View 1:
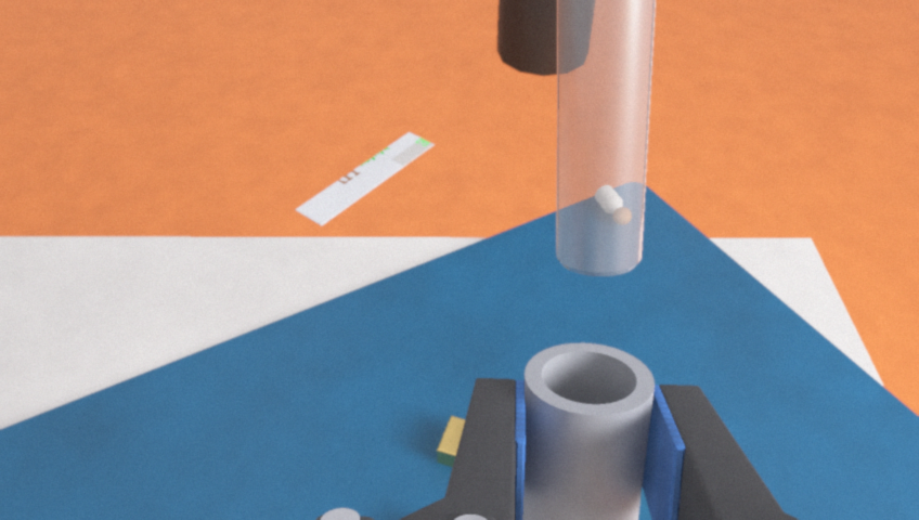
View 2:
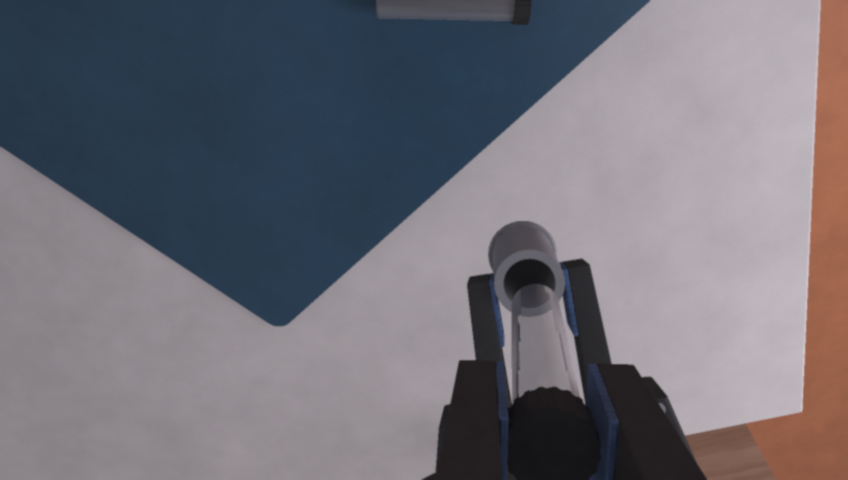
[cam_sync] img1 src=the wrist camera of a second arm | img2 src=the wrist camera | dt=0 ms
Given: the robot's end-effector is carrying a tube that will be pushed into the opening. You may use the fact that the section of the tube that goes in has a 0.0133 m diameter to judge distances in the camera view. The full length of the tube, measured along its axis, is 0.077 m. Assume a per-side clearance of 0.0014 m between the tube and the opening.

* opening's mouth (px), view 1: (588, 376)
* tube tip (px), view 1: (598, 260)
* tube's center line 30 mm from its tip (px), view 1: (603, 68)
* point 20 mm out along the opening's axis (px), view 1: (596, 271)
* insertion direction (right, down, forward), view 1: [0.01, 0.91, 0.42]
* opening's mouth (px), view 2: (529, 283)
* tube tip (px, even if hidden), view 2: (535, 305)
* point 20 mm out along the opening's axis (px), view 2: (534, 304)
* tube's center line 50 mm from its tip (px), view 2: (543, 383)
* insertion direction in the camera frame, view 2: [0.07, -0.23, 0.97]
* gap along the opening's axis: 21.8 mm
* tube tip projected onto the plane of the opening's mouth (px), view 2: (529, 282)
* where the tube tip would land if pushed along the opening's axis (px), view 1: (589, 375)
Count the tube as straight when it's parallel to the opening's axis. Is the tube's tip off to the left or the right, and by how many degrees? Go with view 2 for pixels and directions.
The right, 2°
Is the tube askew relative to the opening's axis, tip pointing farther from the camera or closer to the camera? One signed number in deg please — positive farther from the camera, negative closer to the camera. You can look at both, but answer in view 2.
1
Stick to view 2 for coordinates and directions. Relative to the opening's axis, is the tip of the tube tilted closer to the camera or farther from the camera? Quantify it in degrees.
farther, 1°
